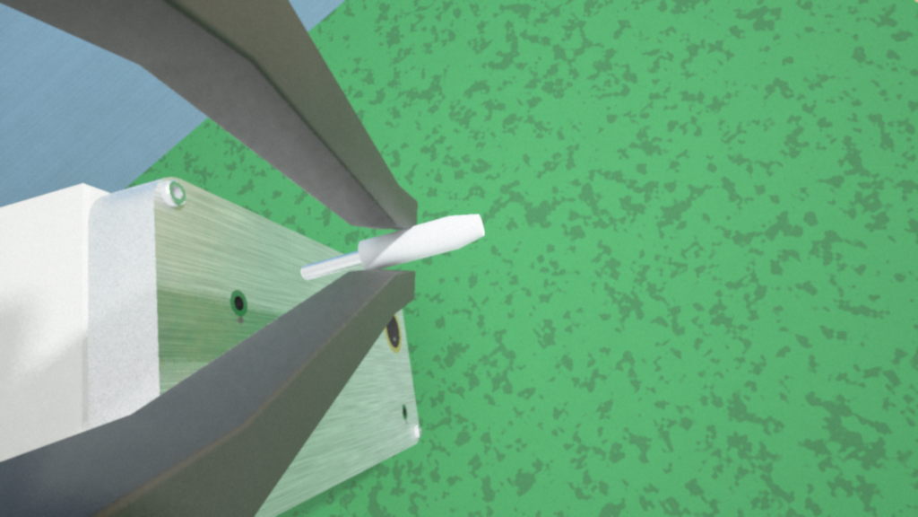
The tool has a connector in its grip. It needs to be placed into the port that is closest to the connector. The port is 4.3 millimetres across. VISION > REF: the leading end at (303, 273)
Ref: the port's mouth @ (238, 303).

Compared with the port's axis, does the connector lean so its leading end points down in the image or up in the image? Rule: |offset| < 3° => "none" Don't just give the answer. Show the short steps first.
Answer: Leading end at (303, 273)
30 mm back along its center line: (408, 244)
If it were straight, that would be at (409, 248)
The difference has a component of 3.9 px up in the image
At about 3.9 px/mm, that's 3.9 / 3.9 = 1.0 mm
Its back end leans asin(1.0 / 30) = 2° that way, so its leading end points down in the image
Final answer: none

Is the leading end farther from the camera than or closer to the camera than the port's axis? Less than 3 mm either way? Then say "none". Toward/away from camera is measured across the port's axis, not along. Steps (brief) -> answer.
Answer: Leading end at (303, 273), port at (238, 303)
Gap along the axis ≈ 24.1 mm
Pushed straight in, it lands at (225, 291)
Its miss has a component of 10.7 px closer to the camera
Scale that way ≈ 2.24 px/mm
Offset = 10.7 / 2.24 = 4.8 mm
Final answer: Closer
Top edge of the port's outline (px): (237, 296)
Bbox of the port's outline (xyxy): [233, 295, 243, 310]
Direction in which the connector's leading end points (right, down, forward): [-0.95, 0.25, 0.18]
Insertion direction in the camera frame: [-0.96, 0.21, 0.18]
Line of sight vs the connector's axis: 63°
